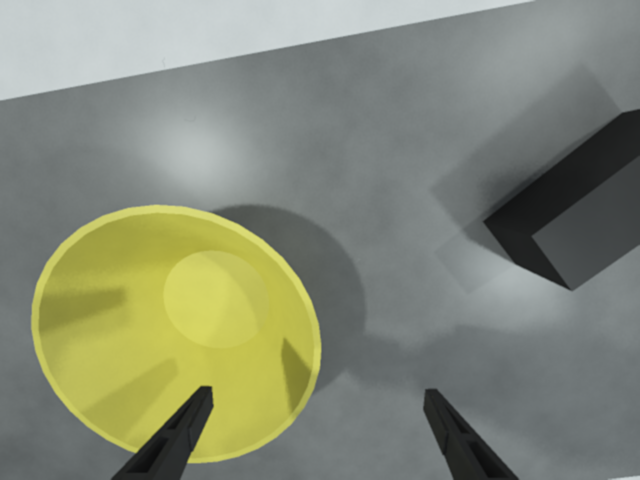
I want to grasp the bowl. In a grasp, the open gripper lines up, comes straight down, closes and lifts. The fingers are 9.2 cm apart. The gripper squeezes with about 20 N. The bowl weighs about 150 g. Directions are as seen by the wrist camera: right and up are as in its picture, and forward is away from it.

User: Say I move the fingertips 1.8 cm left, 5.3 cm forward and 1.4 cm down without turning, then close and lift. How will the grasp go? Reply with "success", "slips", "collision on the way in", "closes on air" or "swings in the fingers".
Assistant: swings in the fingers

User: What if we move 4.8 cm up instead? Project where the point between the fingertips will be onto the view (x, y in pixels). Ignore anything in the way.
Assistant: (318, 287)

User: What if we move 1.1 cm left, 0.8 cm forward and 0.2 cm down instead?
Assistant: (295, 393)

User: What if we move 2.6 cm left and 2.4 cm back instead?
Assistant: (245, 434)
